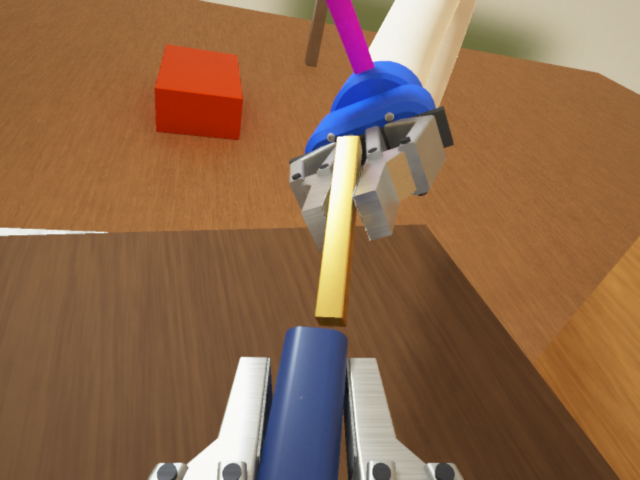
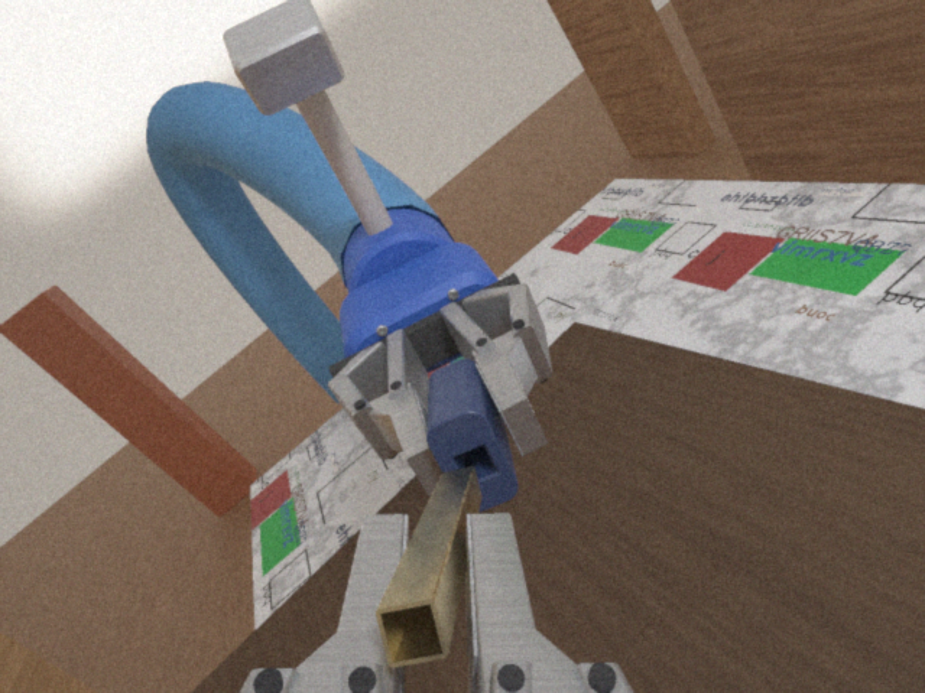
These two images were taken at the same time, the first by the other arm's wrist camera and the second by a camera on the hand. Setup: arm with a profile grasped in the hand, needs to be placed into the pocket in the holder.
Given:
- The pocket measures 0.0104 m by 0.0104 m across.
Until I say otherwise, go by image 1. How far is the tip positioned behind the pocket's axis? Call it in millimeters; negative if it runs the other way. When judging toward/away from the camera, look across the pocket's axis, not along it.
-3.4
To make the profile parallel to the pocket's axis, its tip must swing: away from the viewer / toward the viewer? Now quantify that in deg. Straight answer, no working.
17.4 deg toward
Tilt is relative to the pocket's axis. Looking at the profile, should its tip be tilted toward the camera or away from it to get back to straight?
toward
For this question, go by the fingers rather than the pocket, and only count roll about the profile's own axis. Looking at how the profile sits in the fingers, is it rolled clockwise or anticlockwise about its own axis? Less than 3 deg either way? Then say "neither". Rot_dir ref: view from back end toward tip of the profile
Anticlockwise
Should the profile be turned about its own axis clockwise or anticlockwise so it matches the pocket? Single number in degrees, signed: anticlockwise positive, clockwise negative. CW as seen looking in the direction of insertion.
9.9
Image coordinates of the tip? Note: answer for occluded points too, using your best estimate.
(330, 321)
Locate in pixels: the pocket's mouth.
(316, 358)
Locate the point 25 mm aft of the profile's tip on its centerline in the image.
(337, 259)
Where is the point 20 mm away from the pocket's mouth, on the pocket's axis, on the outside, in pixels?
(322, 311)
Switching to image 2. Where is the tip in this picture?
(461, 485)
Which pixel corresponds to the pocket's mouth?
(475, 466)
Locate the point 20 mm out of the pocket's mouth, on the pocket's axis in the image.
(479, 502)
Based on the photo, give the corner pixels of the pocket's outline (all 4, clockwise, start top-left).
(453, 459), (483, 446), (497, 473), (466, 485)
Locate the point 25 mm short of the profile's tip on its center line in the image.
(452, 514)
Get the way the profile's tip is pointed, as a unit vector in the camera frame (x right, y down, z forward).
[0.10, -0.08, 0.99]
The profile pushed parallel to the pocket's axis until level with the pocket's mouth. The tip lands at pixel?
(460, 462)
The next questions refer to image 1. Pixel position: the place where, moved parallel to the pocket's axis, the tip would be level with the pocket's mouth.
(326, 354)
